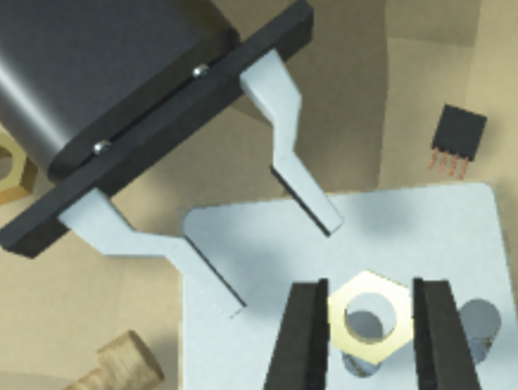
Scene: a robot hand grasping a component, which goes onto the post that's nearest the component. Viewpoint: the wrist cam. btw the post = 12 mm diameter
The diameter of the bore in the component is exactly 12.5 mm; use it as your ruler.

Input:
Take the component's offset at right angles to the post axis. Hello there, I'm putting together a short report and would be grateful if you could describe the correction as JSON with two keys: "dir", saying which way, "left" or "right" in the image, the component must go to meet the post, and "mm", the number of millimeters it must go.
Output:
{"dir": "left", "mm": 2.8}
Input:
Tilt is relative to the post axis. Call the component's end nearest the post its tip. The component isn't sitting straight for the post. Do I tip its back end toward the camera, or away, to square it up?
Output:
Away
